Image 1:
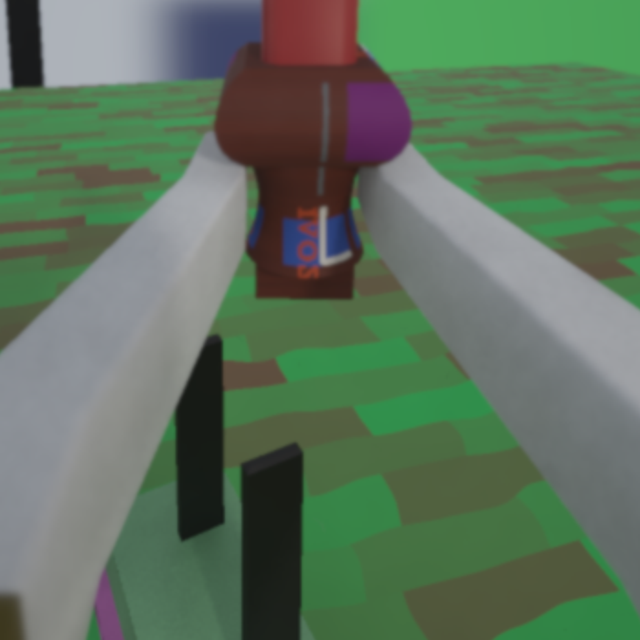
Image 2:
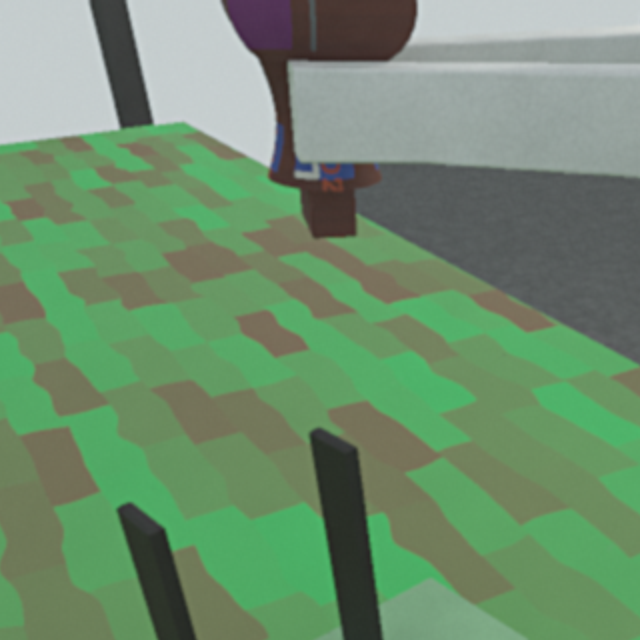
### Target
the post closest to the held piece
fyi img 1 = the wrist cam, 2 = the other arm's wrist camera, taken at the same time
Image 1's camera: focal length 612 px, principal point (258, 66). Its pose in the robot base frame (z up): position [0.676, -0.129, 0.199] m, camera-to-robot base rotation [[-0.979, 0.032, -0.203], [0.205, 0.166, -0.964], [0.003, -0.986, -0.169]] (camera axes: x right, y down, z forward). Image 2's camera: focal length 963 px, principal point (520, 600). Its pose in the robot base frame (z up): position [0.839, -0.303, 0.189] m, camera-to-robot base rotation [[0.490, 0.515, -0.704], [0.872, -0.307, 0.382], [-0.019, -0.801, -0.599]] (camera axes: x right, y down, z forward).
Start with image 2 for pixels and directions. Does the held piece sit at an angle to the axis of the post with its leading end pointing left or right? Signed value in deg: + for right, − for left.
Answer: -4

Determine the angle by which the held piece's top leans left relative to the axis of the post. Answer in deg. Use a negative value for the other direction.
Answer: -4

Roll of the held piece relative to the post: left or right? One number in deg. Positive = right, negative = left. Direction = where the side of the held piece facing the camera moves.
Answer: -27

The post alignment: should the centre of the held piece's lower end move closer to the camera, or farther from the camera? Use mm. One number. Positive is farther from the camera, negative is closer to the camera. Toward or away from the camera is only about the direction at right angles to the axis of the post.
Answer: -6

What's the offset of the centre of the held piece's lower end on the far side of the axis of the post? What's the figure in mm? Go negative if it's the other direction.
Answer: 6

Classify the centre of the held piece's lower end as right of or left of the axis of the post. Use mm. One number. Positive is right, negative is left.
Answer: 6

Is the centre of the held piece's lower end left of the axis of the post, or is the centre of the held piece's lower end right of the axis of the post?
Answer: right
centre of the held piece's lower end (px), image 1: (302, 287)
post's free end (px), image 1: (272, 454)
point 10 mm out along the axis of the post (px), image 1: (273, 414)
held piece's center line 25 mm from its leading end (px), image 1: (305, 171)
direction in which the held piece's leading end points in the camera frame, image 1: [0.00, 0.97, 0.23]
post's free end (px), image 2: (332, 436)
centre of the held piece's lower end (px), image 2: (328, 224)
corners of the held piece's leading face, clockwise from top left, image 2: (301, 213), (343, 211), (358, 237), (312, 239)
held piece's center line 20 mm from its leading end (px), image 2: (321, 116)
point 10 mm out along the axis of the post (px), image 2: (326, 395)
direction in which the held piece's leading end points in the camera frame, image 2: [-0.04, 0.81, 0.58]
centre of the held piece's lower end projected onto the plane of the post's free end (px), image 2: (354, 421)
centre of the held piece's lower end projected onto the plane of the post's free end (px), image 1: (299, 477)
